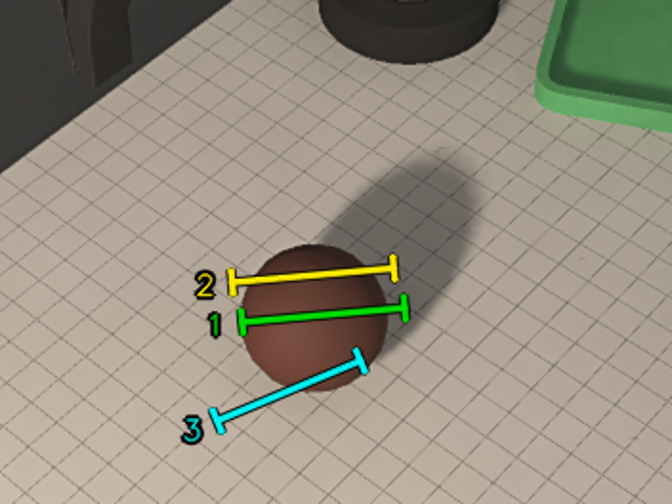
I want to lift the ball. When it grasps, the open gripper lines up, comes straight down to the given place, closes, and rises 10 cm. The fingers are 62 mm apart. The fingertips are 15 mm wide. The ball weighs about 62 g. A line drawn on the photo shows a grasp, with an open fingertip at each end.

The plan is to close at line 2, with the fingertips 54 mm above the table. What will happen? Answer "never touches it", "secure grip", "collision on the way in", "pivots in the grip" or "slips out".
slips out
